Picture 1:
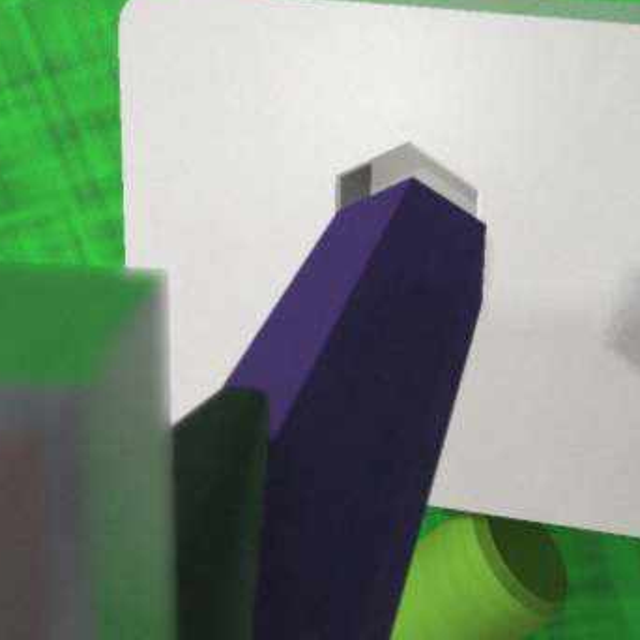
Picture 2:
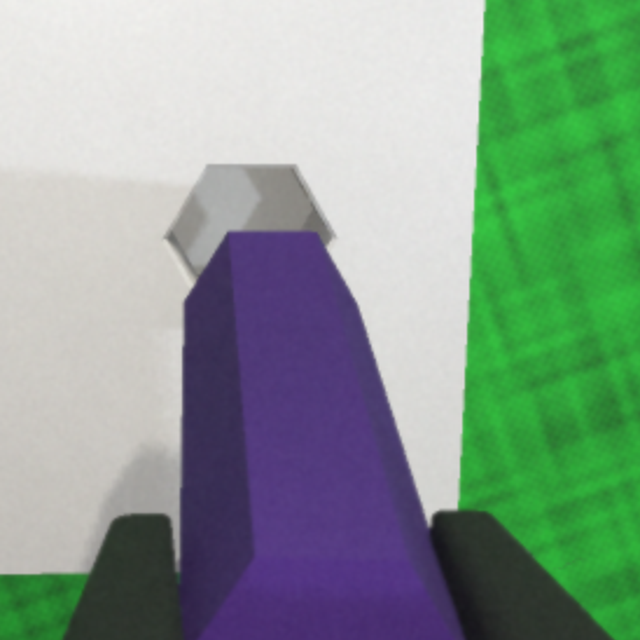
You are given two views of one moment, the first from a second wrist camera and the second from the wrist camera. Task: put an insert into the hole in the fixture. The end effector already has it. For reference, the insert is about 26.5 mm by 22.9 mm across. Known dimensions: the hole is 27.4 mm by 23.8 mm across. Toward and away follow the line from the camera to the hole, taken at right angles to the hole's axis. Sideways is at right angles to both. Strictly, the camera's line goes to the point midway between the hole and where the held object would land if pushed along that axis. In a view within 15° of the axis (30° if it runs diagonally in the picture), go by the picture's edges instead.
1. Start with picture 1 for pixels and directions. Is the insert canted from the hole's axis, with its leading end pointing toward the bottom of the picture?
no
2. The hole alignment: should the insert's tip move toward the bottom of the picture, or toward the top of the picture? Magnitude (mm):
down, 0.8 mm
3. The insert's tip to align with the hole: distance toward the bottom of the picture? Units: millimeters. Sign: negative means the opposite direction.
0.8
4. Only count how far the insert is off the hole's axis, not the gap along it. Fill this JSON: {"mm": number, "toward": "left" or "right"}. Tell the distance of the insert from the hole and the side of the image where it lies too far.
{"mm": 5.1, "toward": "right"}
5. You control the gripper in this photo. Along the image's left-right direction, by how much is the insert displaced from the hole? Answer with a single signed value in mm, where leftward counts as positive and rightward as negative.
-5.1 mm
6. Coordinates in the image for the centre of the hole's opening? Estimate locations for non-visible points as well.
(406, 224)
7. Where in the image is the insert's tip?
(410, 257)
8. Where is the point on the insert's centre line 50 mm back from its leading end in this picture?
(331, 434)
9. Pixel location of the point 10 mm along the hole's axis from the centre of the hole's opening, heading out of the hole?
(391, 242)
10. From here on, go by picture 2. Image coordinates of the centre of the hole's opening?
(250, 239)
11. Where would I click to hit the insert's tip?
(270, 303)
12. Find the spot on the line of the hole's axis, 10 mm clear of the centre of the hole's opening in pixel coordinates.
(257, 255)
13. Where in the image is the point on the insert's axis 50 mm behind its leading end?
(292, 450)
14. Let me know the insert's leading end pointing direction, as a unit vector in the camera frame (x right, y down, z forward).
[0.05, -0.26, 0.96]
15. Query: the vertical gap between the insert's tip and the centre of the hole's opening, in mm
18.7 mm
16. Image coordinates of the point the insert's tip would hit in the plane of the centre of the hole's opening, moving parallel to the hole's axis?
(255, 269)
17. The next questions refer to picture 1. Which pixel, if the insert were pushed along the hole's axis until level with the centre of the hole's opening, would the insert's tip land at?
(435, 221)
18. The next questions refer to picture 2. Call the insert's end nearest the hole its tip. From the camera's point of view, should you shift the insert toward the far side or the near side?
The near side
